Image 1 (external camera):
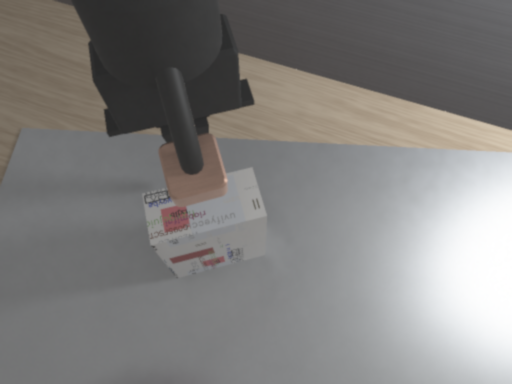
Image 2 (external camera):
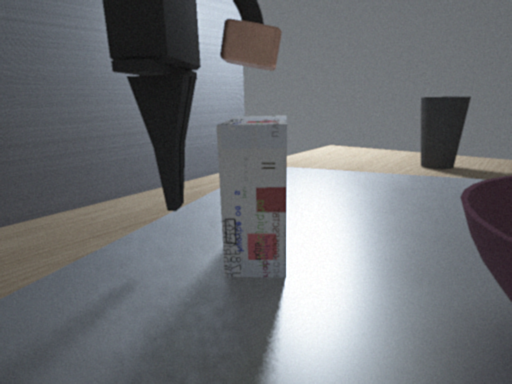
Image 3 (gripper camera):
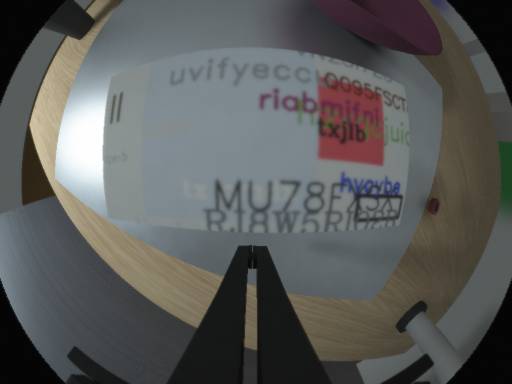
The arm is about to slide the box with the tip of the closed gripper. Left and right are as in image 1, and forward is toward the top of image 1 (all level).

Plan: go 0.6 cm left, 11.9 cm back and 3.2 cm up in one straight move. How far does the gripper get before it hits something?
About 3.7 cm
